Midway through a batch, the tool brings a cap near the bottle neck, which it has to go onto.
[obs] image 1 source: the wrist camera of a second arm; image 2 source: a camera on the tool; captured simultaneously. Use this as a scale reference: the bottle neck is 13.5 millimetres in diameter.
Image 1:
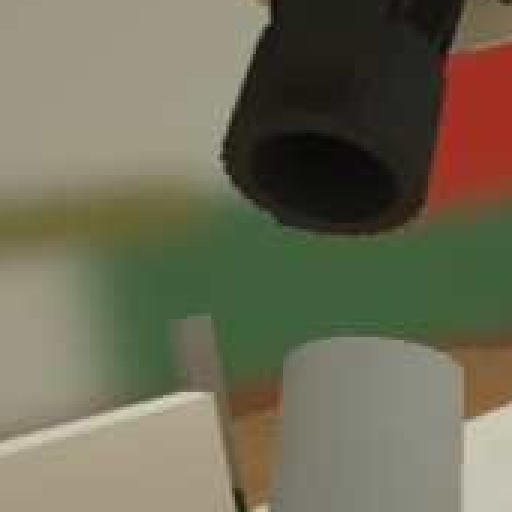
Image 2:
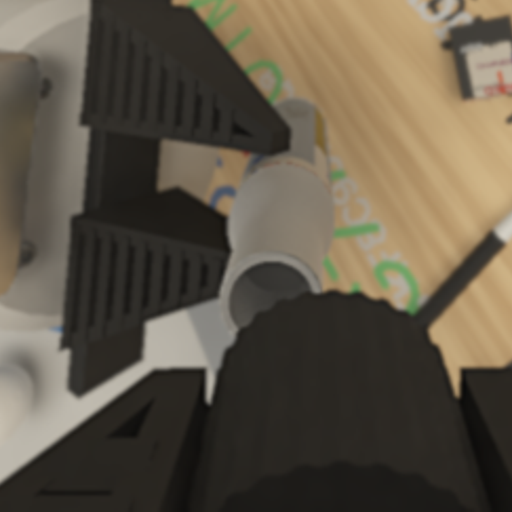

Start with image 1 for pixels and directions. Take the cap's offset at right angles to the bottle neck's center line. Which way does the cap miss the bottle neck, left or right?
left
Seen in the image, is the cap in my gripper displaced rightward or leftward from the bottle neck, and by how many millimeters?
Leftward, 6 mm
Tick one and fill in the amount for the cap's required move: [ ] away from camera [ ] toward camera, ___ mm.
Toward camera, 7 mm
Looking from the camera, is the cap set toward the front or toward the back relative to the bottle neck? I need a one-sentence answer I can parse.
It is set toward the back.
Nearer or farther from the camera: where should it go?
nearer
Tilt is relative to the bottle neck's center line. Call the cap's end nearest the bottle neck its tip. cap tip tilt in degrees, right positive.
-7
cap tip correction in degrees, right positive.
7
